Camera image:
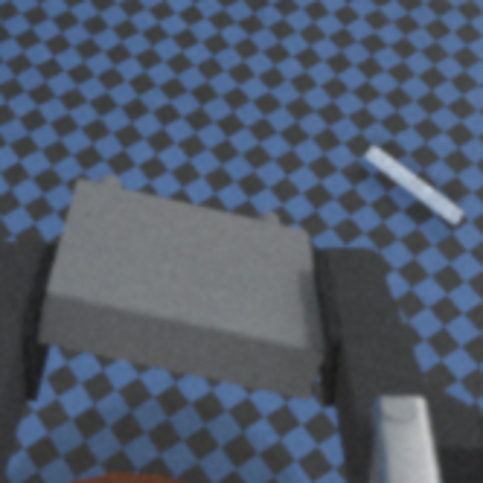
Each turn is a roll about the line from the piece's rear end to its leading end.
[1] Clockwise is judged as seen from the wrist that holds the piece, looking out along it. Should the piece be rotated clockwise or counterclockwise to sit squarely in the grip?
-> Counterclockwise
